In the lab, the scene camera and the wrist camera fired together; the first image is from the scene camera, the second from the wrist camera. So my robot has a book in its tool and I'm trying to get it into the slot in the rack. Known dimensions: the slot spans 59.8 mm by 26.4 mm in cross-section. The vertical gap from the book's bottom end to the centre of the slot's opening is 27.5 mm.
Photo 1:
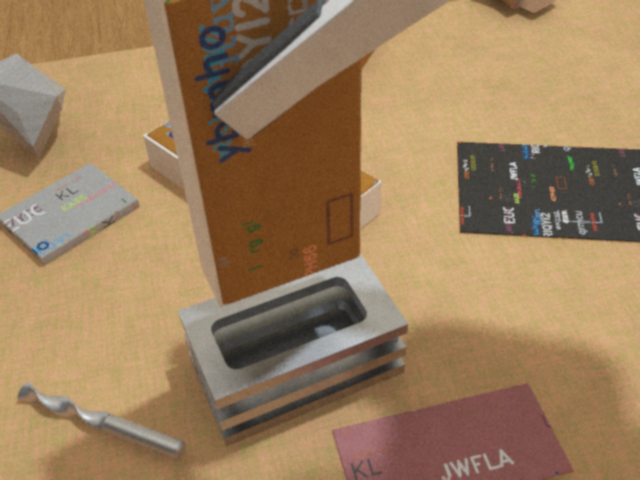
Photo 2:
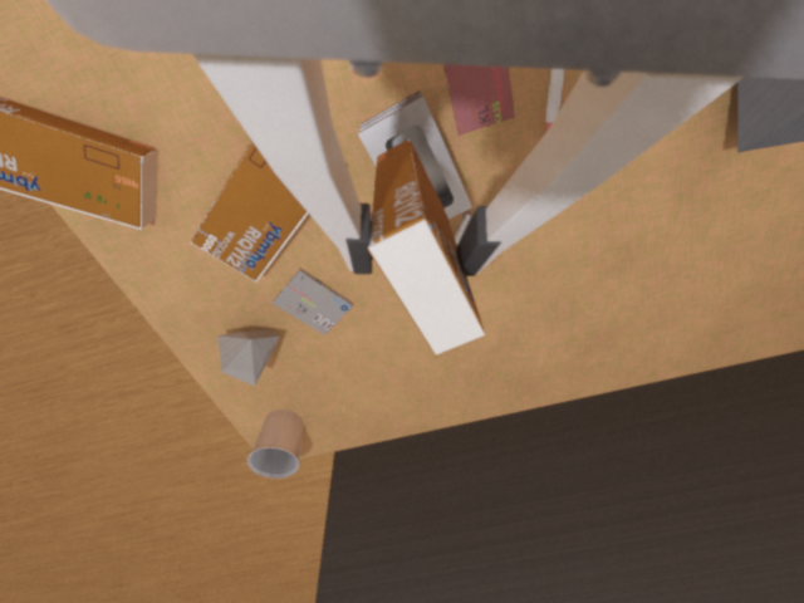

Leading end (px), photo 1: (282, 261)
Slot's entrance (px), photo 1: (289, 320)
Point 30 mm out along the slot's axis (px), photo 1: (284, 270)
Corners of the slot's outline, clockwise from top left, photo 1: (207, 323), (342, 273), (371, 318), (229, 373)
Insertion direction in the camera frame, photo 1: [0.02, 0.70, 0.71]
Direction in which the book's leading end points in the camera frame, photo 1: [0.02, 0.70, 0.71]
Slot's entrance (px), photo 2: (420, 173)
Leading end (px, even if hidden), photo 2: (413, 189)
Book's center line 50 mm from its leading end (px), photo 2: (418, 221)
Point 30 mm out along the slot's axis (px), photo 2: (424, 188)
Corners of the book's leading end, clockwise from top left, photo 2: (376, 157), (408, 139), (447, 219), (417, 233)
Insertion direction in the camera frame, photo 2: [-0.03, -0.56, 0.83]
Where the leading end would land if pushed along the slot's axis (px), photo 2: (411, 176)
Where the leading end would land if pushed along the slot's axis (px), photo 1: (286, 307)
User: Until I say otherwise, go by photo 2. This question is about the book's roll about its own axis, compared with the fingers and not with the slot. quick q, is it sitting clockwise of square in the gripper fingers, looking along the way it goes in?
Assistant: no
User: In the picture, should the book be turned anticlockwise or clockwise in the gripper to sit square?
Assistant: clockwise
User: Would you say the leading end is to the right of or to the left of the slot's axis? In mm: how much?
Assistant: Left, 6.7 mm
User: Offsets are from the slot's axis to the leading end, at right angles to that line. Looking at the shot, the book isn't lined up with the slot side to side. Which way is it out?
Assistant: Left
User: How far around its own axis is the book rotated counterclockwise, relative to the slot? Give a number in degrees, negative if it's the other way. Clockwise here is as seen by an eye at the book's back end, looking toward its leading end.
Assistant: 0
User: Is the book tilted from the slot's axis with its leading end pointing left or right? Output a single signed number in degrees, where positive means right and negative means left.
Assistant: 0
